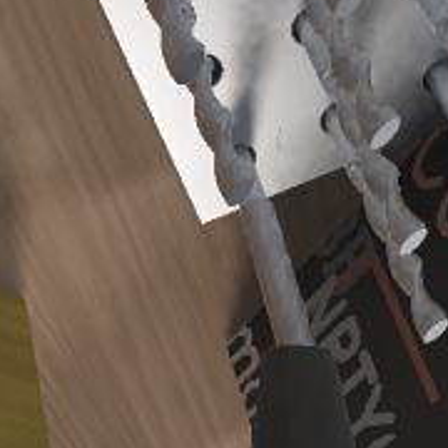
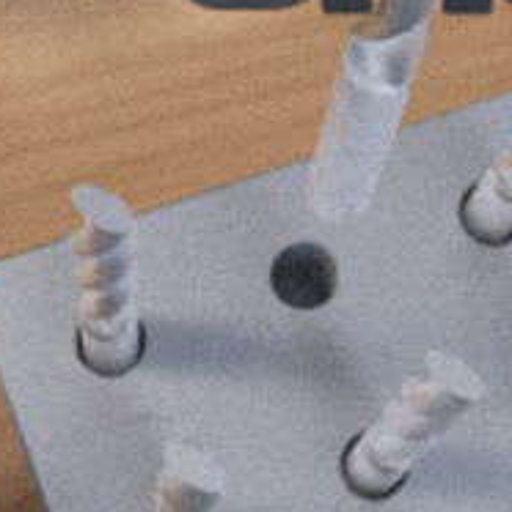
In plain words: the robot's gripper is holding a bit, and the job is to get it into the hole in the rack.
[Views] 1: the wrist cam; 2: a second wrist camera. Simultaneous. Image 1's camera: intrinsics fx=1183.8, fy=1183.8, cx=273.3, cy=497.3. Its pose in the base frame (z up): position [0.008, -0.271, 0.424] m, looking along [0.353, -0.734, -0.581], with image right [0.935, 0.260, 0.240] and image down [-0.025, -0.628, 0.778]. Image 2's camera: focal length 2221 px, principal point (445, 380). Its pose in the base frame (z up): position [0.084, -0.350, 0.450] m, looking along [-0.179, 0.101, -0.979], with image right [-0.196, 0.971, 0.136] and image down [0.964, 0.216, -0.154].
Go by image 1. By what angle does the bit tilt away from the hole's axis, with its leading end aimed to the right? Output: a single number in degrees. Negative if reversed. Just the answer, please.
+3
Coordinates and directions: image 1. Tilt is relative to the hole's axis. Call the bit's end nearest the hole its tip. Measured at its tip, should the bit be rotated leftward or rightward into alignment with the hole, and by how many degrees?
Leftward, 3°
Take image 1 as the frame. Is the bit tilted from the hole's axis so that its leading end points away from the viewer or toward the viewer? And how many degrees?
1 degree away
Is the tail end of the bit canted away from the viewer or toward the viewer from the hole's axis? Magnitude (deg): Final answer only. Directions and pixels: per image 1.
1 degree toward
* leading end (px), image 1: (256, 210)
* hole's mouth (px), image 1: (202, 72)
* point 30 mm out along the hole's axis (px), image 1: (260, 234)
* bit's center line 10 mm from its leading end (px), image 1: (275, 272)
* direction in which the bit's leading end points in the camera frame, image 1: [-0.19, -0.78, 0.59]
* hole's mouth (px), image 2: (304, 275)
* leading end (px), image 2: (337, 194)
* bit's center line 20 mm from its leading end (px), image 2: (373, 80)
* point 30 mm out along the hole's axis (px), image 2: (344, 168)
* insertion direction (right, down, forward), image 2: [-0.14, 0.15, 0.98]
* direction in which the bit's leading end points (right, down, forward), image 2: [-0.14, 0.20, 0.97]
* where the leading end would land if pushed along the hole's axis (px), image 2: (304, 283)
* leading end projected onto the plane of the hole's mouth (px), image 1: (206, 72)
